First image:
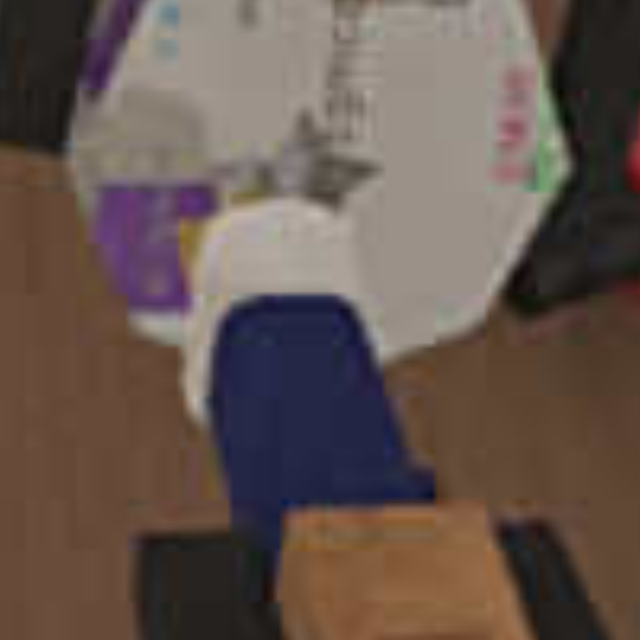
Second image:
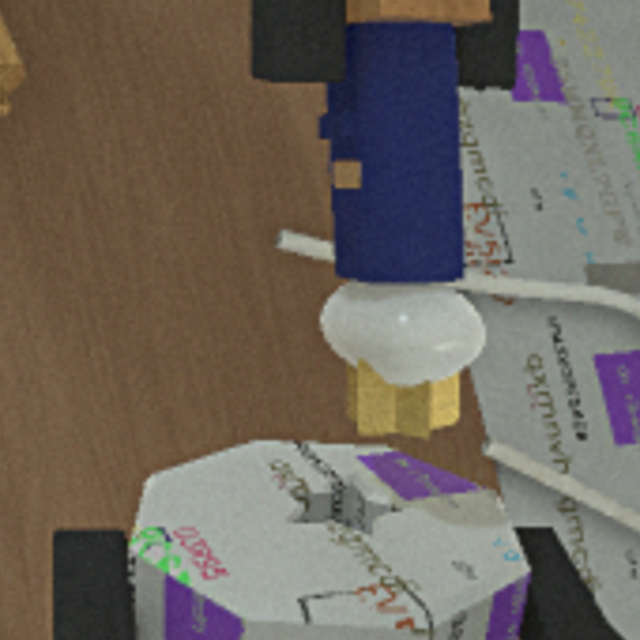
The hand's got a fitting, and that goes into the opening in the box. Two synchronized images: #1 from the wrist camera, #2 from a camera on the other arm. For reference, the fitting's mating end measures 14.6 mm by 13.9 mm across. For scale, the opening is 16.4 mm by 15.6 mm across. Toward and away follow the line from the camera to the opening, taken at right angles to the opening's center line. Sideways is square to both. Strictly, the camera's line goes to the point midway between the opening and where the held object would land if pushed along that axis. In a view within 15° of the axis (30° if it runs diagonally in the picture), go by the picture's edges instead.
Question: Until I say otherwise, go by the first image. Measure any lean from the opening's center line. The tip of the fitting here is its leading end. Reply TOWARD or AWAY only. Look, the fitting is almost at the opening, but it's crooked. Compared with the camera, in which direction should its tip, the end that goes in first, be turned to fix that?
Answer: AWAY
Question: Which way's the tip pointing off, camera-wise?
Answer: Toward the camera.
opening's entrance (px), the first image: [299, 193]
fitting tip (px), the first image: [244, 240]
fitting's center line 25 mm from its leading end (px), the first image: [297, 411]
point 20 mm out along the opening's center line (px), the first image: [344, 287]
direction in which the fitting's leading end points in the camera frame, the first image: [-0.03, -0.67, 0.74]
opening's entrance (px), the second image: [342, 503]
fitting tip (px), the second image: [400, 425]
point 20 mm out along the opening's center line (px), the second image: [354, 354]
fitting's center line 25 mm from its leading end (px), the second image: [397, 227]
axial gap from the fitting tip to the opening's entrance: 9.9 mm
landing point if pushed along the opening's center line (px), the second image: [393, 496]
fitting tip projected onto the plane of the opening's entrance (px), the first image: [226, 195]
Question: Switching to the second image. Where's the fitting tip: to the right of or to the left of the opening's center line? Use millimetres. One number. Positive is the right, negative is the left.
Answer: 6.5
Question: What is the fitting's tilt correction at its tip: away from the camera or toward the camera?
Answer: The tip needs 7° away from the camera.
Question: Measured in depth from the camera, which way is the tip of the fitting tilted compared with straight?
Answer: Toward the camera
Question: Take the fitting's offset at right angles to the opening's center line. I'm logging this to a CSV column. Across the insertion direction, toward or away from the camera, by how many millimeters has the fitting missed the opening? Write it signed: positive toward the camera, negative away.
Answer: -3.9
